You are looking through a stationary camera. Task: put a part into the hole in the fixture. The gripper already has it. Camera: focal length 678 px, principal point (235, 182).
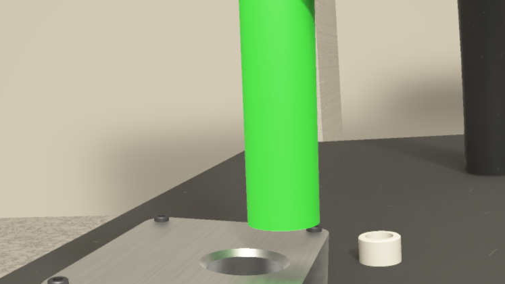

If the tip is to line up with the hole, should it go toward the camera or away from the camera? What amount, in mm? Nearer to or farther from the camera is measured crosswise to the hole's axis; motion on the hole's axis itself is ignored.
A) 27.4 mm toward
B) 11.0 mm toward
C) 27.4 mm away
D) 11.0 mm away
B
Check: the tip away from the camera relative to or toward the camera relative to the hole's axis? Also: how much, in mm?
11.0 mm away
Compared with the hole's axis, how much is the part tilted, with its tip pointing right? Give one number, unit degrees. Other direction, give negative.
3
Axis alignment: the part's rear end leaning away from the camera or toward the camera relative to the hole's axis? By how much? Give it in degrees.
1° away
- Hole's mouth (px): (244, 261)
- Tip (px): (283, 222)
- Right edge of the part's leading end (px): (319, 221)
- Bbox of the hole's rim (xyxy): [206, 250, 283, 273]
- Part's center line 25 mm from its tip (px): (281, 142)
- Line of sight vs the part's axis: 77°
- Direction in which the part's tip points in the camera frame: [0.04, 0.99, 0.16]
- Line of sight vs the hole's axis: 73°
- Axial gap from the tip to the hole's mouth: 9.2 mm
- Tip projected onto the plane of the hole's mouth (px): (283, 251)
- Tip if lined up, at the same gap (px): (244, 231)
